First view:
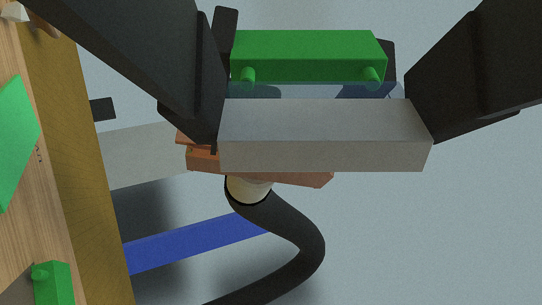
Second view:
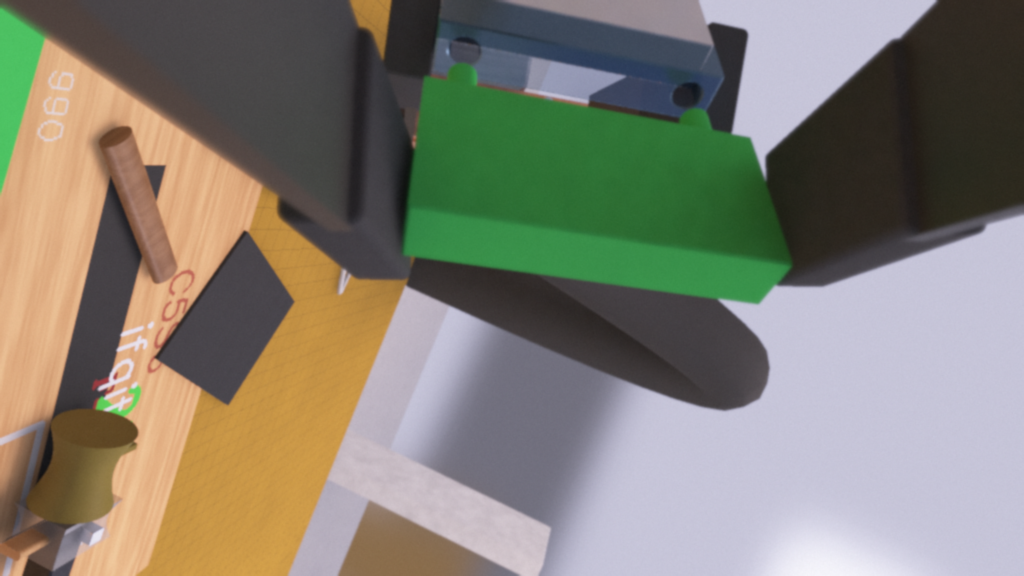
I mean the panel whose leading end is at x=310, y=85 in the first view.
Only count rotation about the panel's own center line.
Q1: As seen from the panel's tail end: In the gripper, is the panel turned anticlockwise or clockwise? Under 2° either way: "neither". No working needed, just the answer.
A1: clockwise
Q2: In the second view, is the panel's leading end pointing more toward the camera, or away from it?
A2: away
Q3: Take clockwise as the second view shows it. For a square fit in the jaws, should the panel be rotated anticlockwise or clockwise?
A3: anticlockwise
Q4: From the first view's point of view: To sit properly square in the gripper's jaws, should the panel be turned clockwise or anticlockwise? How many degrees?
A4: 12° clockwise
